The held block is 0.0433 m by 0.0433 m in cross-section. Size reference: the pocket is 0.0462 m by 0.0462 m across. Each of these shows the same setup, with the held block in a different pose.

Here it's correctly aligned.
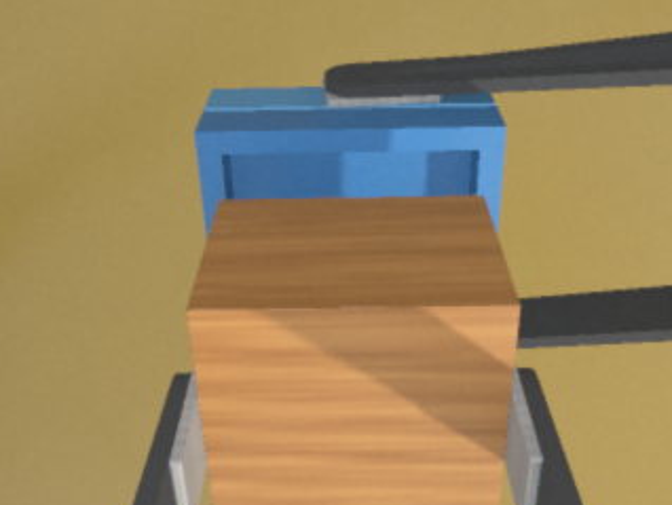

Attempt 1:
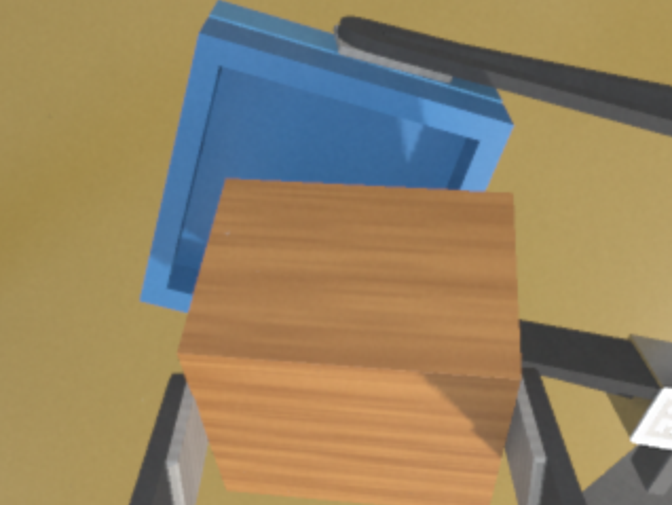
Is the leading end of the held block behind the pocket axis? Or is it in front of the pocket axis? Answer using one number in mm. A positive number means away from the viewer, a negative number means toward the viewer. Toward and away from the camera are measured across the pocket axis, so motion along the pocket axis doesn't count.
3.4

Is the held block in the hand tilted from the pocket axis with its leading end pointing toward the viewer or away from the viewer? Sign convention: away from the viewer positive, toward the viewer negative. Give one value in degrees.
-20
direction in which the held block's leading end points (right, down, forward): [0.11, -0.75, 0.65]

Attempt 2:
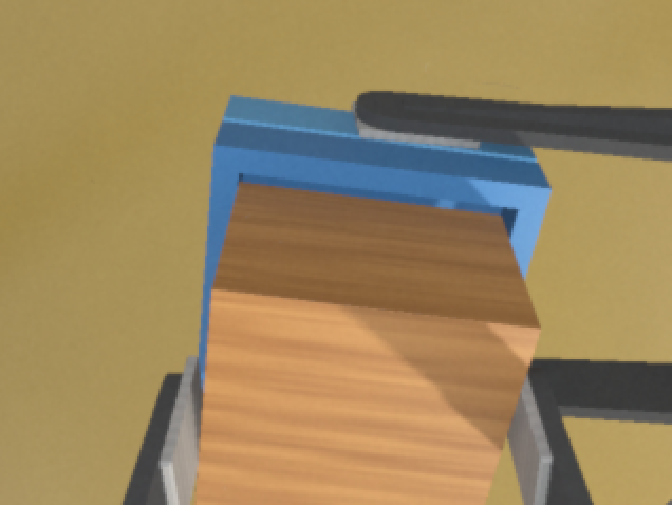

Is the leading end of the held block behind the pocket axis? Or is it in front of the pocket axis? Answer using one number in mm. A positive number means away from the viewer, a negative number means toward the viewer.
-0.2

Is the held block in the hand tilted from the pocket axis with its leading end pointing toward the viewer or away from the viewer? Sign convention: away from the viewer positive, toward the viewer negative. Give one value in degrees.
0
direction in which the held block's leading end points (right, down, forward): [0.01, -0.48, 0.88]

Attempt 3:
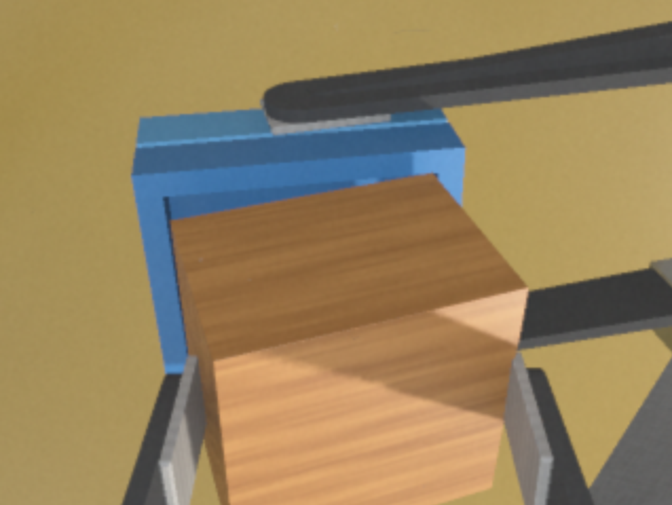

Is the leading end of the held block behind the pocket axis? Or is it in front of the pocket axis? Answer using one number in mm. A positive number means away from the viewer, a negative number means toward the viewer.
-3.4

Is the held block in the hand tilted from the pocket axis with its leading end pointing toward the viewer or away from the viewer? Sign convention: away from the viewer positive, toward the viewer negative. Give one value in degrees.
-5
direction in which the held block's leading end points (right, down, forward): [-0.33, -0.54, 0.77]

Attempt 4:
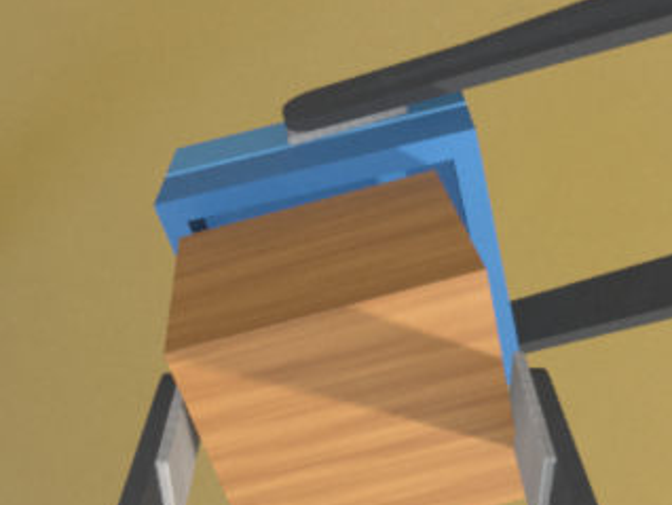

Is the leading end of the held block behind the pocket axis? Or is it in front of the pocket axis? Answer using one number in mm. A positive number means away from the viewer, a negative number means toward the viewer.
-0.8

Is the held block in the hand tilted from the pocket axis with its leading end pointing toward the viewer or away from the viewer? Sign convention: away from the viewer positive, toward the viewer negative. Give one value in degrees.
2
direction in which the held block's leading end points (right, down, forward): [-0.11, -0.46, 0.88]
